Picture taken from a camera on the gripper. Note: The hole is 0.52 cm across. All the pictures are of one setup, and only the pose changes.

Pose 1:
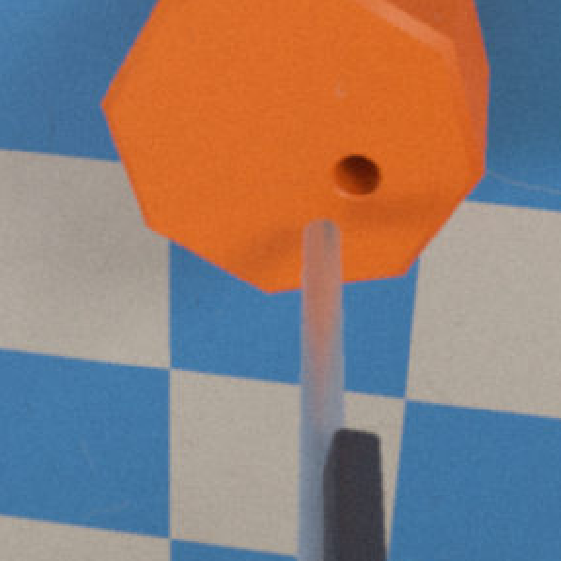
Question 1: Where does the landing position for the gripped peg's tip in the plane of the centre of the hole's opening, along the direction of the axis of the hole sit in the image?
(326, 215)

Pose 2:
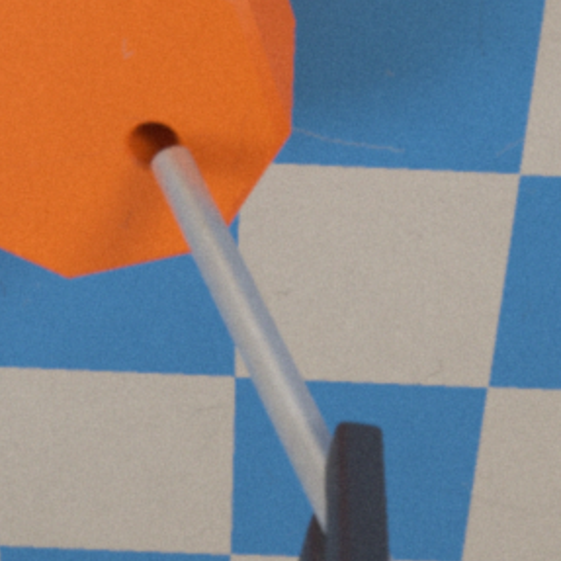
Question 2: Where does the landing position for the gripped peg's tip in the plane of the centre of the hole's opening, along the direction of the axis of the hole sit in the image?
(171, 153)

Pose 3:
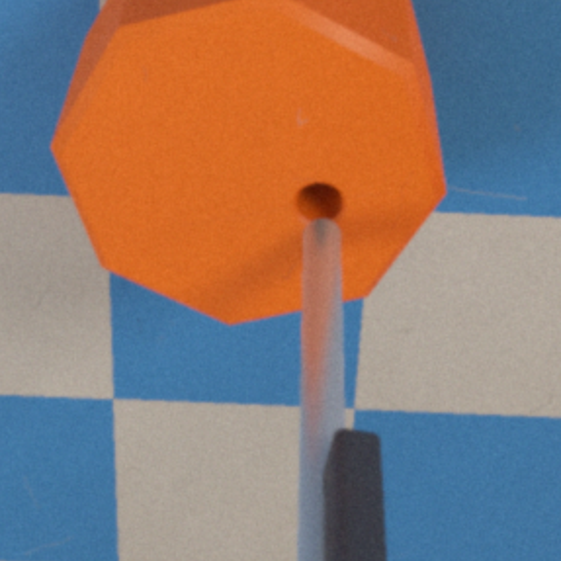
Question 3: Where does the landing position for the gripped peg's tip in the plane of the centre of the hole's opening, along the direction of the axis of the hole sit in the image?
(322, 233)

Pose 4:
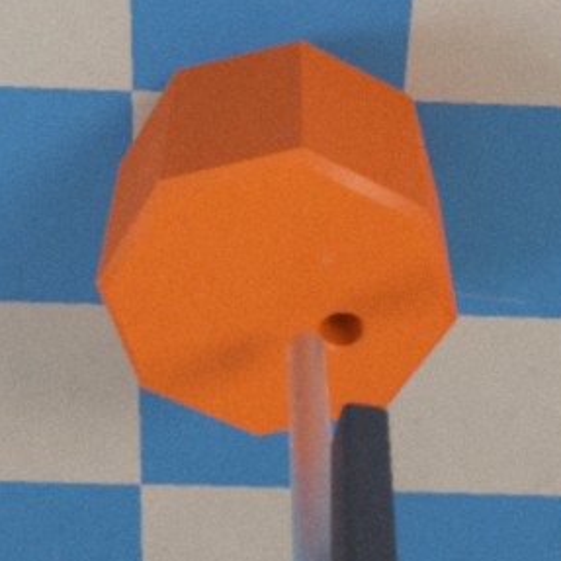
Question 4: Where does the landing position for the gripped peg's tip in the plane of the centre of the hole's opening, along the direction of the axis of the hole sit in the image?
(305, 316)

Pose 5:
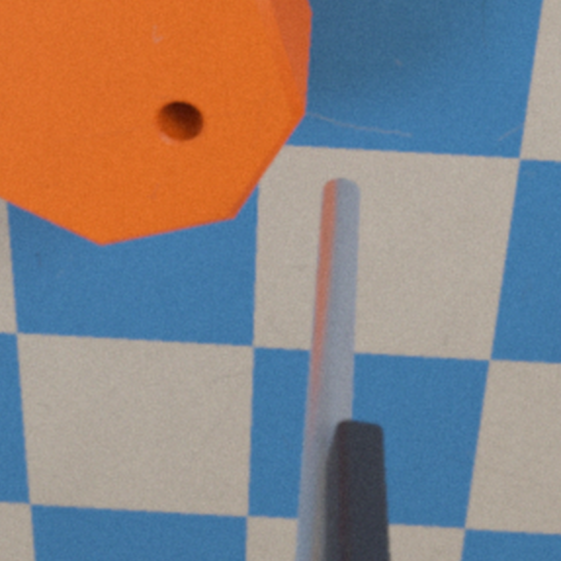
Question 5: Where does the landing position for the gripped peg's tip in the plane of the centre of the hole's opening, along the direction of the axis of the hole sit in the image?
(341, 156)
